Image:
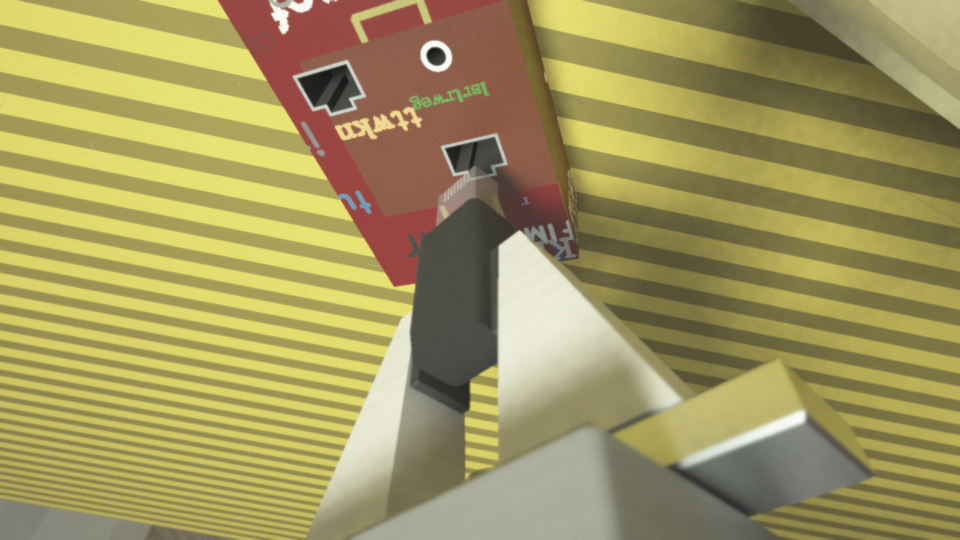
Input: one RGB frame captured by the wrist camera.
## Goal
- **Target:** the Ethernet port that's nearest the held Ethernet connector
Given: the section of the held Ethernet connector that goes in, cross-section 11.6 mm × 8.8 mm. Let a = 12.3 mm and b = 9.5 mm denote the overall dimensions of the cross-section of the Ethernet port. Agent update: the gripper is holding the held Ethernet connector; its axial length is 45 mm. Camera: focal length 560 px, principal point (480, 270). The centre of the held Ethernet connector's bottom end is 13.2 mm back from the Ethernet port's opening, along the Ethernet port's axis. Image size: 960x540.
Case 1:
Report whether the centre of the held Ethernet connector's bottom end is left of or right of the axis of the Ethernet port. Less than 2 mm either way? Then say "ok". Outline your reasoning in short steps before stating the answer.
Tip at (467, 189), Ethernet port at (474, 155)
Gap along the axis ≈ 13.2 mm
Pushed straight in, it lands at (474, 155)
Its miss has a component of 0.3 px right
Scale that way ≈ 4.3 px/mm
Offset = 0.3 / 4.3 = 0.1 mm
=> ok

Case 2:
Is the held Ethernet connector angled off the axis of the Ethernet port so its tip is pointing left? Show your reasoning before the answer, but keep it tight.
Tip at (467, 189)
30 mm back along its center line: (465, 288)
If it were straight, that would be at (447, 291)
The difference has a component of 16.6 px right
At about 5.6 px/mm, that's 16.6 / 5.6 = 3.0 mm
Its rear end leans asin(3.0 / 30) = 6° that way, so its tip points left
=> Yes

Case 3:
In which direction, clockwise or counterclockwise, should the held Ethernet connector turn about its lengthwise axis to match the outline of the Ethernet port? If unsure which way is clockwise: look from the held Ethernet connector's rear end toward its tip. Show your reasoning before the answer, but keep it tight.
Across its tip, its midline runs from (452, 177) to (482, 201)
Matched to the Ethernet port, that would run from (461, 173) to (474, 205)
So it's rolled about 27° counterclockwise
=> Clockwise

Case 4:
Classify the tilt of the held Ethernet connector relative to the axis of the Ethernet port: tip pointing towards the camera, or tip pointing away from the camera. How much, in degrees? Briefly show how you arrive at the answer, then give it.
Tip at (467, 189)
30 mm back along its center line: (465, 288)
If it were straight, that would be at (447, 291)
The difference has a component of 5.4 px towards the camera
At about 3.74 px/mm, that's 5.4 / 3.74 = 1.4 mm
Its rear end leans asin(1.4 / 30) = 3° that way, so its tip points away from the camera
=> Away, 3°

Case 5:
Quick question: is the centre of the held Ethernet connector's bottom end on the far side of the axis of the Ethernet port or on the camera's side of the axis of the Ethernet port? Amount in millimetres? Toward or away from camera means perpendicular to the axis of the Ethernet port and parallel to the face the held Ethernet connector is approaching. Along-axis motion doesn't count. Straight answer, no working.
0.0 mm
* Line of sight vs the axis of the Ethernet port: 34°
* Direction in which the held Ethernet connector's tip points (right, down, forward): [0.00, -0.69, 0.72]
